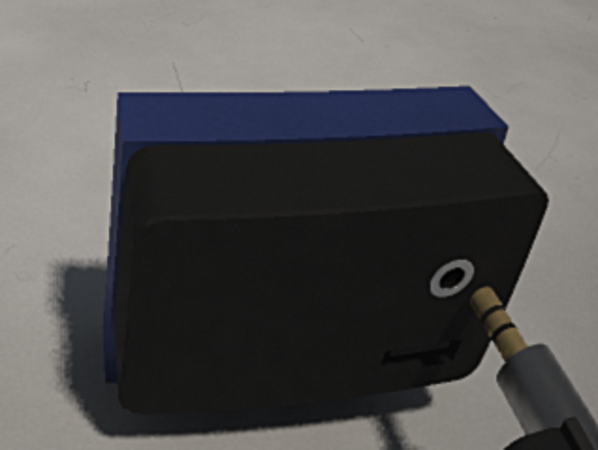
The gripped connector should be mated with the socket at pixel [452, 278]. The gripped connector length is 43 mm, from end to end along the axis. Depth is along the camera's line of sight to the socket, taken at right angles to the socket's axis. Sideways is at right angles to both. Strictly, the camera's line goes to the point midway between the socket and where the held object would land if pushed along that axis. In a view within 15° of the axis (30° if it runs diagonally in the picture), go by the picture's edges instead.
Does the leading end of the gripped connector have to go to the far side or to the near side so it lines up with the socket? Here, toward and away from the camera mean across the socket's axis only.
near side
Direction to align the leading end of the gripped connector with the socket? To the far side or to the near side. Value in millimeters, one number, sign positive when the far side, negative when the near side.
-5
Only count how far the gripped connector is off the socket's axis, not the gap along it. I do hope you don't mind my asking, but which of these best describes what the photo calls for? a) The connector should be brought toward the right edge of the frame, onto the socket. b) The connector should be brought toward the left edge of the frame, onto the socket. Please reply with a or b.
b
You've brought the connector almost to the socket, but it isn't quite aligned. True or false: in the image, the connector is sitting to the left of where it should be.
False
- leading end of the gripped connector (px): (479, 294)
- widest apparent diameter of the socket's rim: 30 px
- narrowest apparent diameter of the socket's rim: 17 px
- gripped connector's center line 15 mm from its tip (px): (526, 371)
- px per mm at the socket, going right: 7.6
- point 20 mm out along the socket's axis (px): (515, 386)
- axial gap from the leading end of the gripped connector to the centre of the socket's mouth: 1 mm
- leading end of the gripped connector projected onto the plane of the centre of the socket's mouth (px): (476, 289)
